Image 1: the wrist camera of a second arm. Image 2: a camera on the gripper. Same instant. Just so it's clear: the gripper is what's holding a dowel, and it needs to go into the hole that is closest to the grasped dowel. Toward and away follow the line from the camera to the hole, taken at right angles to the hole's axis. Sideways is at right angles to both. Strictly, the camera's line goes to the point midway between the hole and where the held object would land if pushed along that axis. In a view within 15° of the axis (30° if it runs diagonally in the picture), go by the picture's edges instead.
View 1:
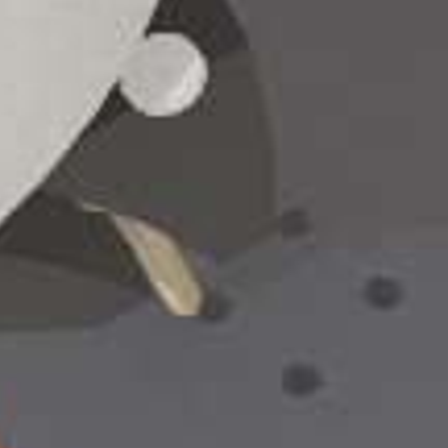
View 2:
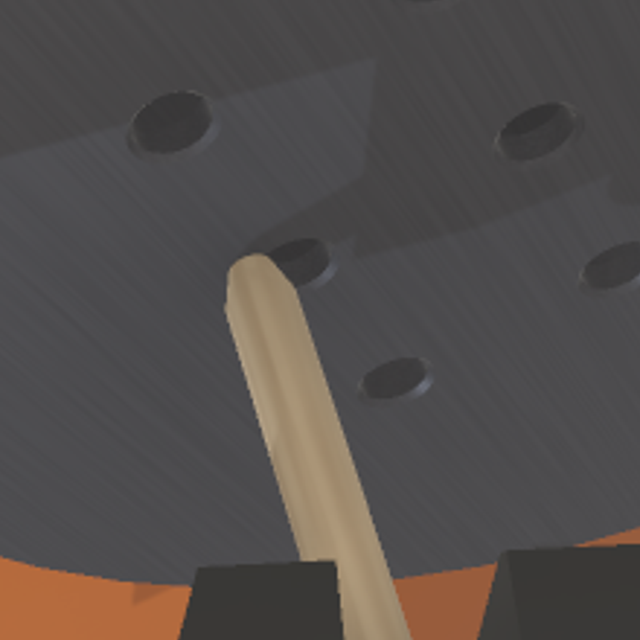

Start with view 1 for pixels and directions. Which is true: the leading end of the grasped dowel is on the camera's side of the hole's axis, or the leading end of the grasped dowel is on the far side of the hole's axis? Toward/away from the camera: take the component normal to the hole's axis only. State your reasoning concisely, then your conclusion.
View 1: tip at (189, 306), hole at (212, 305)
View 2: tip at (250, 269), hole at (296, 269)
Let g be the gap along the axis, d the offset away from view 1's camera, and s the offset to the right in view 1
s ≈ -2.8 mm
In view 1 it looks 1.3 mm out along the axis: 0.46 g + 0.89 d + 0.02 s = 1.3
In view 2 it looks -0.9 mm out along the axis: 0.79 g - 0.61 d + 0.07 s = -0.9
Solving: g = 0.2 mm, d = 1.4 mm
Answer: far side
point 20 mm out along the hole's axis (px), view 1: (175, 236)
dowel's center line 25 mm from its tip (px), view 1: (138, 224)
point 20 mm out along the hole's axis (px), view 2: (391, 540)
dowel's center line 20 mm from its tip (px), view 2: (340, 550)
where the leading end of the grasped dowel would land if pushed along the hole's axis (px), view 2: (249, 267)
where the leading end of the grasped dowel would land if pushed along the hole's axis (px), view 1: (189, 306)
